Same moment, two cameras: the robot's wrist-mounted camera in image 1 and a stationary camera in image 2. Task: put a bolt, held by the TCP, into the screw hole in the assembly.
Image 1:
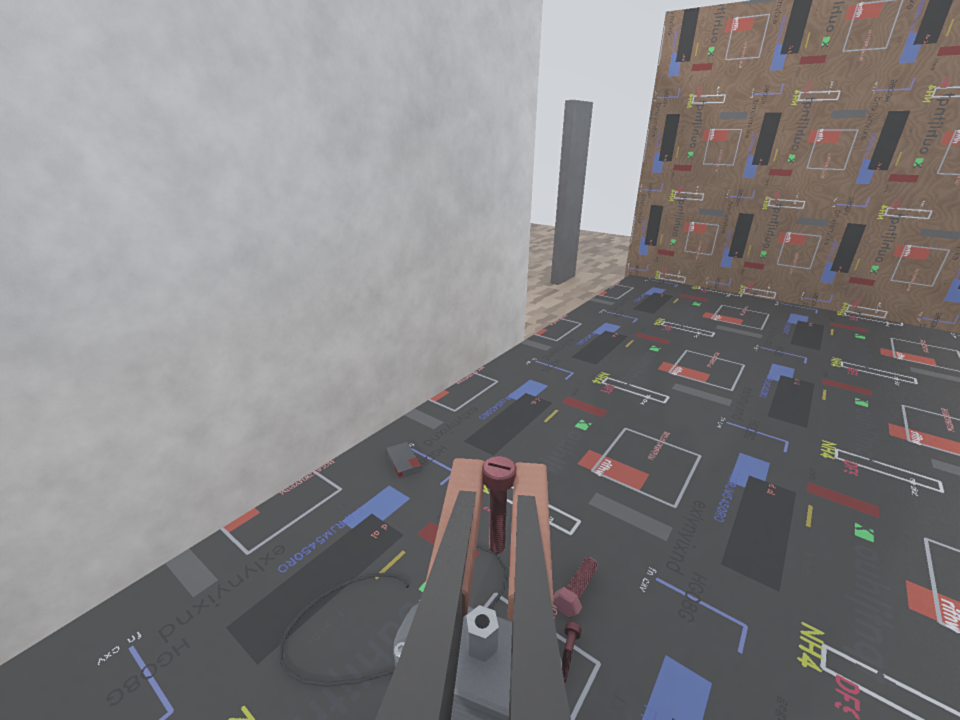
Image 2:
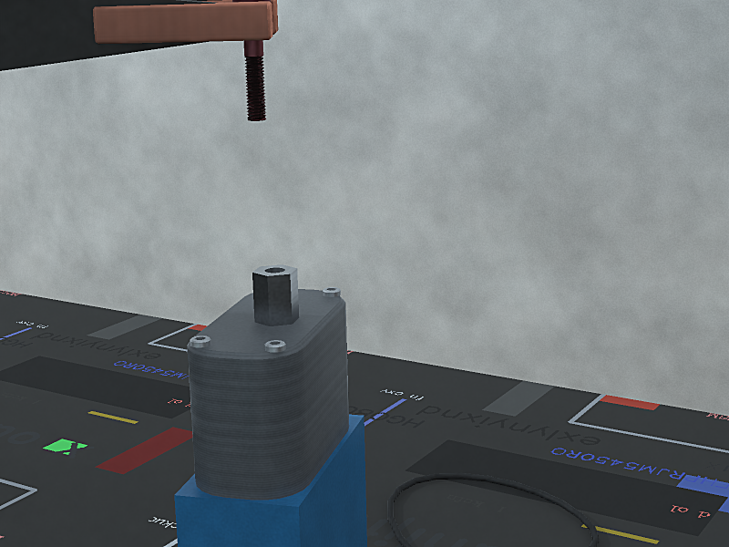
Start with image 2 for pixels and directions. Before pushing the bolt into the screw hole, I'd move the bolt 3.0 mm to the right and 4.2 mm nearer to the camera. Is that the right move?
No. That move goes the wrong way. Shift the bolt 3.0 mm to the right and 4.2 mm further from the camera. Then guide it straight in.
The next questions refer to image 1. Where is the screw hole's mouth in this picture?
(482, 621)
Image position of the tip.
(497, 547)
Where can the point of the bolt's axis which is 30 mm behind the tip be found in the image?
(499, 471)
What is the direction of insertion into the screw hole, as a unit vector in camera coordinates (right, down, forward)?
[-0.01, 0.89, 0.45]
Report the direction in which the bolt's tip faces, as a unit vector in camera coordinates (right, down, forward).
[0.00, 0.89, 0.45]
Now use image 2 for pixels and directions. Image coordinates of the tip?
(256, 119)
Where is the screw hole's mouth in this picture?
(274, 270)
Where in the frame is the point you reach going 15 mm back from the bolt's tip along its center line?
(254, 60)
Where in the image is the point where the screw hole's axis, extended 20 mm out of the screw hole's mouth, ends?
(271, 196)
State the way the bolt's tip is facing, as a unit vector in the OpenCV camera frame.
[0.02, 0.97, 0.25]
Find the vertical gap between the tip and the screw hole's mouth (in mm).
40.7 mm
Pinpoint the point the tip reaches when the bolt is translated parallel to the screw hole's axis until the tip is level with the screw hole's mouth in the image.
(263, 274)
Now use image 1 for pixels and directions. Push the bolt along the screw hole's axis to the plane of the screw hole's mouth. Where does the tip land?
(494, 629)
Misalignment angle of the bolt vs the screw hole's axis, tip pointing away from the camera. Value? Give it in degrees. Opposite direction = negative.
0.0
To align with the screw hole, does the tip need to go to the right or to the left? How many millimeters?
left, 4.3 mm
